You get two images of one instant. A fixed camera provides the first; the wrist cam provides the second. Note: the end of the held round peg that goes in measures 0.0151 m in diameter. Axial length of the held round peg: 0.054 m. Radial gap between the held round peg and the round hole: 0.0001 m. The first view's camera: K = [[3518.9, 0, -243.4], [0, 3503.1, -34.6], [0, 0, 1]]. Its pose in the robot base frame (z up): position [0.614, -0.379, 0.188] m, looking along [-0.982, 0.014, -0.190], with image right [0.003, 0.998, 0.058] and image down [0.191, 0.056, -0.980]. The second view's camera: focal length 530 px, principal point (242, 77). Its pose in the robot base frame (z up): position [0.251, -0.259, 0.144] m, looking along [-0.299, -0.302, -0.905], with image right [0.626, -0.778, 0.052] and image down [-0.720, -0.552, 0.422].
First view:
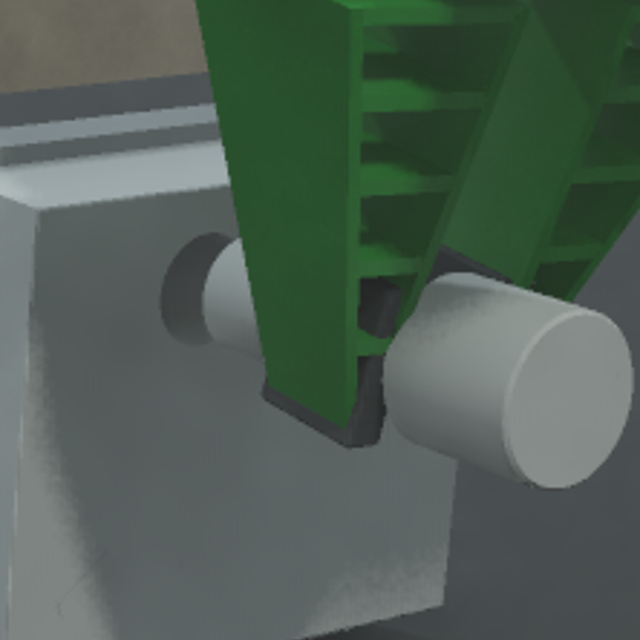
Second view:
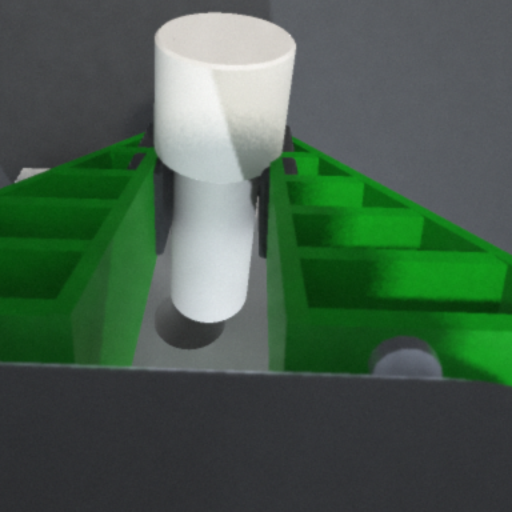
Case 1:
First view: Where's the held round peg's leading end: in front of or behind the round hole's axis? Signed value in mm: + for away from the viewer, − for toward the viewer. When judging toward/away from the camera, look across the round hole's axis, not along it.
-4.4
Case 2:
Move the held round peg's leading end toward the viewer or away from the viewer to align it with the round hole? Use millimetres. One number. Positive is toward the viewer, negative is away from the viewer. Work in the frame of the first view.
-4.4
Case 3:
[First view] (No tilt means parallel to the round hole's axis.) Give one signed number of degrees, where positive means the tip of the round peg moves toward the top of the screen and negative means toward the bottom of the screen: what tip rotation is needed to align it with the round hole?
2
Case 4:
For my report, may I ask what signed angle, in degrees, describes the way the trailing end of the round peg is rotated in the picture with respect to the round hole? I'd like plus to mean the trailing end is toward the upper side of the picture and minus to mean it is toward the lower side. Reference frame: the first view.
+2°
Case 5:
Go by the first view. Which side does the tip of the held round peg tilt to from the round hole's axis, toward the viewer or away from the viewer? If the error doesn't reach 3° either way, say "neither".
neither
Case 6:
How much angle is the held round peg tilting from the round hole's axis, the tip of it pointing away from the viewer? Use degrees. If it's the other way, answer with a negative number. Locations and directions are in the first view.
1
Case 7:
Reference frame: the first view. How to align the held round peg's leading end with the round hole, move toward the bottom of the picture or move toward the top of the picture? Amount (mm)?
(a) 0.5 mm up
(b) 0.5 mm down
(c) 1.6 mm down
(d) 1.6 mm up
c
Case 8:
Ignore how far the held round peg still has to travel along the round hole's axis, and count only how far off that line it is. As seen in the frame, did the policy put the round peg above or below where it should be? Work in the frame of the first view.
Above
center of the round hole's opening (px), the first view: (204, 289)
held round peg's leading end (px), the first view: (247, 292)
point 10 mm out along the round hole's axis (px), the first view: (257, 310)
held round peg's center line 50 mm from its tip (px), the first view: (544, 392)
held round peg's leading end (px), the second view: (208, 289)
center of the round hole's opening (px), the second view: (190, 317)
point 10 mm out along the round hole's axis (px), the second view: (191, 282)
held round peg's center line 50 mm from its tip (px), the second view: (224, 60)
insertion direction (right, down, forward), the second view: [-0.07, 0.91, 0.42]
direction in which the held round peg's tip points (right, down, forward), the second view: [-0.08, 0.89, 0.45]
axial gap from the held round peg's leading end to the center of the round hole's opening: 11.5 mm
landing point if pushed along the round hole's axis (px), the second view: (206, 330)
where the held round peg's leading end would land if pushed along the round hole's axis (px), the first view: (186, 269)
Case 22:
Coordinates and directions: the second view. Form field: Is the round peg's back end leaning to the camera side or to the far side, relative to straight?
The back end leans 2° to the camera side.
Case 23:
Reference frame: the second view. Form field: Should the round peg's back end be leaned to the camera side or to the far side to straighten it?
The back end should be leaned 2° to the far side.
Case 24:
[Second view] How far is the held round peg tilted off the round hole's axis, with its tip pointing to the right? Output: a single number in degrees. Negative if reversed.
0
